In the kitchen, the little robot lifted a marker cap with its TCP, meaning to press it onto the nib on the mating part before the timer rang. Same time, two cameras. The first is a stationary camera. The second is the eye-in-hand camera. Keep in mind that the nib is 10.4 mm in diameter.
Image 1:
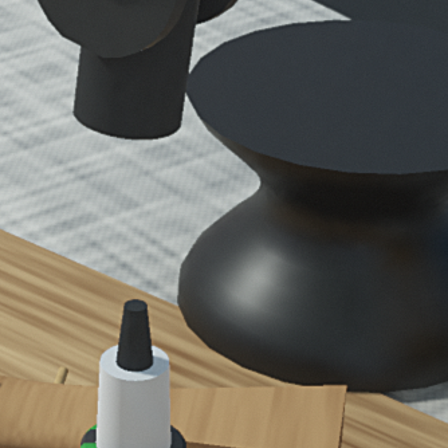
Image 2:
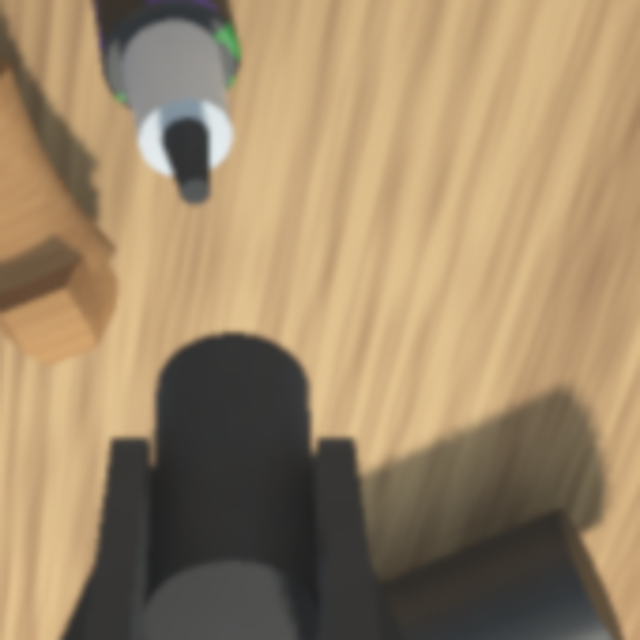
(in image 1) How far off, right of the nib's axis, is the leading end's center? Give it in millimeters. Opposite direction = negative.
-1.4

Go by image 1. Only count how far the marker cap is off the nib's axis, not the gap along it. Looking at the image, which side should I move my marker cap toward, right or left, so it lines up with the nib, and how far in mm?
Right, 1.4 mm

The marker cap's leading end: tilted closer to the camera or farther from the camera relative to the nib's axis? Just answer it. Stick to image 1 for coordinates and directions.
Closer

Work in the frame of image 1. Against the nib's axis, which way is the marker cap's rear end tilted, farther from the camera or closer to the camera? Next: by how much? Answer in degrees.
Farther, 5 degrees

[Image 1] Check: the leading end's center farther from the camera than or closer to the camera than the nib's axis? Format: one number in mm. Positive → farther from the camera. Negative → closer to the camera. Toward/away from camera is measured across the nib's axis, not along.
0.6

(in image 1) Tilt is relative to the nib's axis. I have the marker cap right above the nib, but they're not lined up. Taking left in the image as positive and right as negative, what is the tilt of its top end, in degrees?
-6°

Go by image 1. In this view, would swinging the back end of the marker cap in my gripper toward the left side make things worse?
No
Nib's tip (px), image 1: (135, 305)
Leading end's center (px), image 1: (126, 119)
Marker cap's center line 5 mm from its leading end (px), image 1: (131, 82)
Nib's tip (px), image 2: (195, 192)
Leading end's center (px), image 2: (232, 390)
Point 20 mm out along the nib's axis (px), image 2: (220, 326)
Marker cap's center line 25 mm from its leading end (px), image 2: (232, 592)
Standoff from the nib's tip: 26.9 mm
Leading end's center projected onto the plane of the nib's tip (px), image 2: (198, 205)
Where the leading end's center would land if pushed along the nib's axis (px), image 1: (124, 302)

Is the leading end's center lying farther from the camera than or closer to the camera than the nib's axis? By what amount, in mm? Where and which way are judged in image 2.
Farther, 1.6 mm
